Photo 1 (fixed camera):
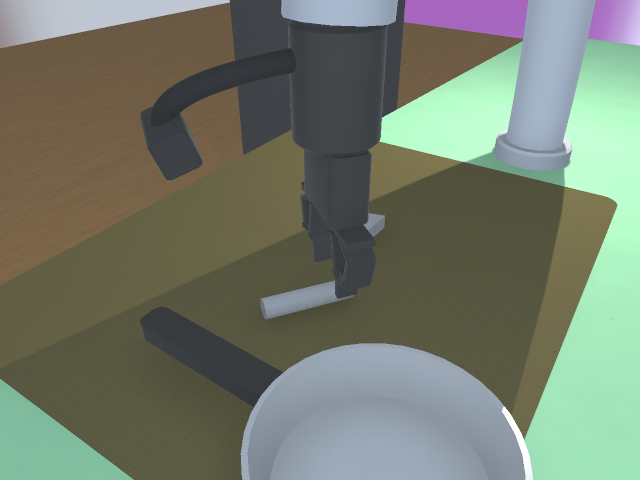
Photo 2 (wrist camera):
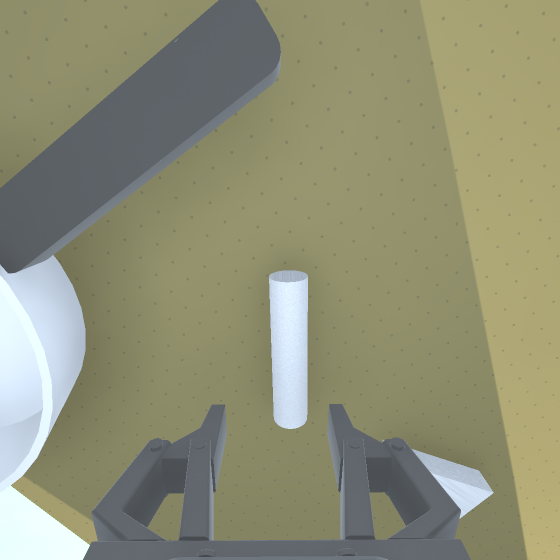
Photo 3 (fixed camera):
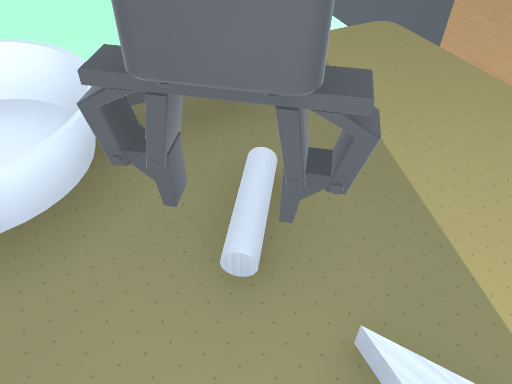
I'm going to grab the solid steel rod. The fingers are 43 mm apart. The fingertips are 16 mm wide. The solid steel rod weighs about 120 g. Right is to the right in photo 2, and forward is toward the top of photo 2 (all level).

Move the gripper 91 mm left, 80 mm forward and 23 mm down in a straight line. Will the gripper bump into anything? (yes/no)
yes
